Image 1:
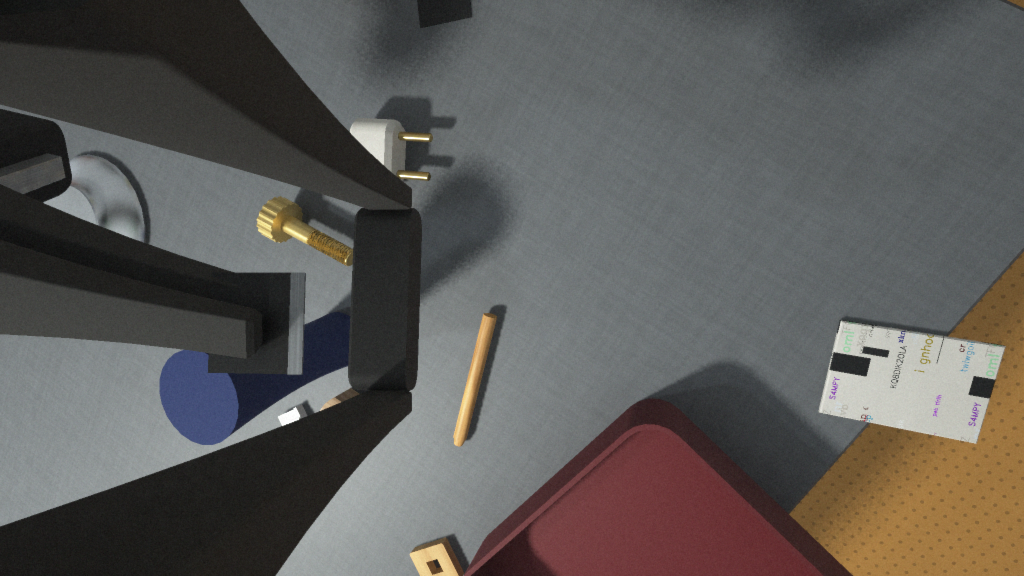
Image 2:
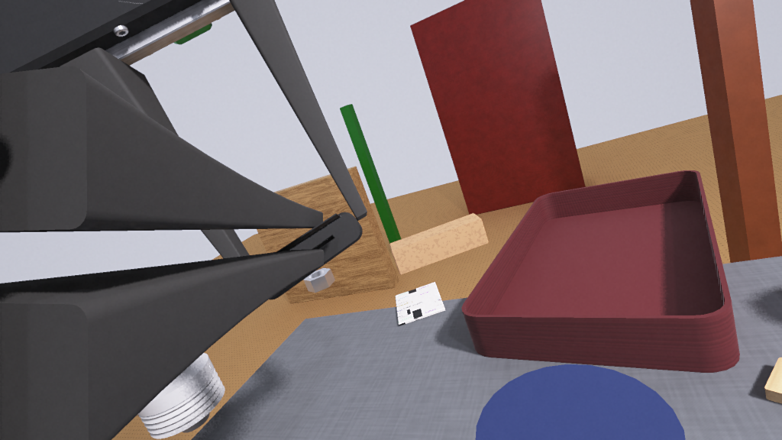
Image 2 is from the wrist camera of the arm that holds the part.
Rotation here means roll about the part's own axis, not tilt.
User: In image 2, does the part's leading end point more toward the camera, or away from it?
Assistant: Away
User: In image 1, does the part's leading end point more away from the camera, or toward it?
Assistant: Toward
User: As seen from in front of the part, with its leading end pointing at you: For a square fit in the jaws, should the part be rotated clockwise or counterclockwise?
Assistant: Counterclockwise
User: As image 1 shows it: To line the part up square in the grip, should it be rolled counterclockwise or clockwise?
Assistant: Counterclockwise
